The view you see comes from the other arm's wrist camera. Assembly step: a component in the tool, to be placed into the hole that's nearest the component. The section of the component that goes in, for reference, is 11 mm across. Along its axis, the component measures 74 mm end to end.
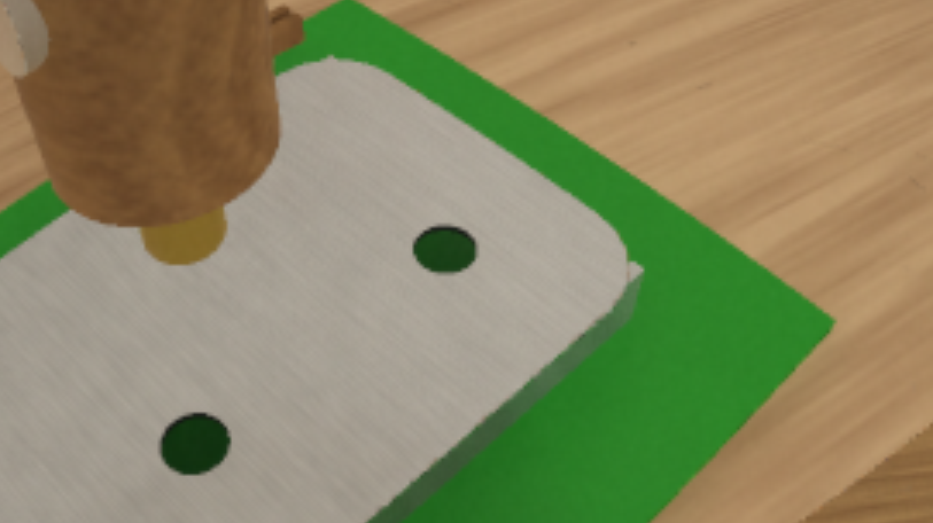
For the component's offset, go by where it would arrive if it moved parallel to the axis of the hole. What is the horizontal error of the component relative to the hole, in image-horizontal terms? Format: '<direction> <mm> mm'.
right 7.1 mm
